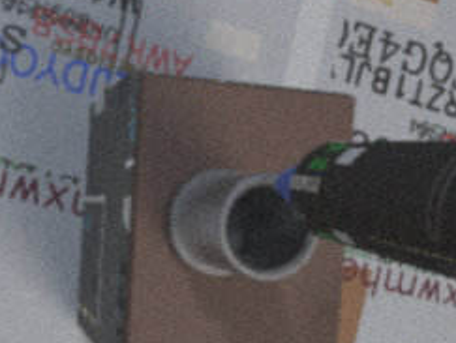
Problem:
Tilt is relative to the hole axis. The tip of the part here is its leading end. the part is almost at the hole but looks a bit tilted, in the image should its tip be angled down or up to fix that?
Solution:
its tip should be angled down.
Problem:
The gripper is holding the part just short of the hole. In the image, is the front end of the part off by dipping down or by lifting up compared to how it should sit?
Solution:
up
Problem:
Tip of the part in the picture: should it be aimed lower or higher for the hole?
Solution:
lower
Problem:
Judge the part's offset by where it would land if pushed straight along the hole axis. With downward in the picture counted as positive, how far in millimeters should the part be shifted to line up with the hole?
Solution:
+10.0 mm
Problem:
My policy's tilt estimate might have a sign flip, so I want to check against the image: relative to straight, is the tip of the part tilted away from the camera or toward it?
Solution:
The tip is tilted away from the camera.
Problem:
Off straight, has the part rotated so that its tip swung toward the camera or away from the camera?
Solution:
Away from the camera
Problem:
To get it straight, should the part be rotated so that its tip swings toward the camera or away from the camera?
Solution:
Toward the camera
